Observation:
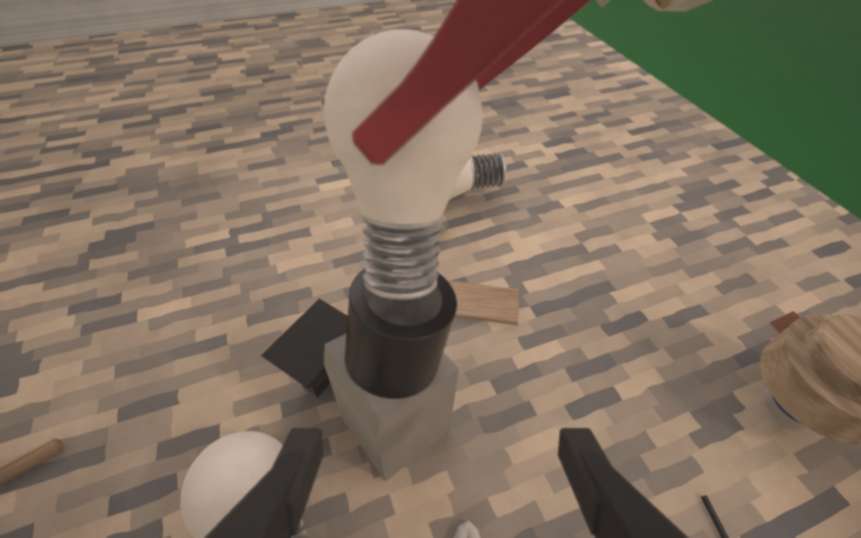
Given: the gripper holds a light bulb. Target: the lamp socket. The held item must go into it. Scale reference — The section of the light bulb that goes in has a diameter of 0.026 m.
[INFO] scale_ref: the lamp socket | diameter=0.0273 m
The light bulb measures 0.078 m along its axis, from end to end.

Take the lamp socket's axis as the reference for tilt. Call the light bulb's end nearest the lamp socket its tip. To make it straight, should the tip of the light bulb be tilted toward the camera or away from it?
The tip should be tilted 18° away from the camera.
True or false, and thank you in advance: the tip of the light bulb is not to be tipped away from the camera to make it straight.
False
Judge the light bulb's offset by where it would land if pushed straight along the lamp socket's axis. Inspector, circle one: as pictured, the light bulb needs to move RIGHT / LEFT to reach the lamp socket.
Right
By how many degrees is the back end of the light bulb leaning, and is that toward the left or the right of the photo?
8°, toward the left.
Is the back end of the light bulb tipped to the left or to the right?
left
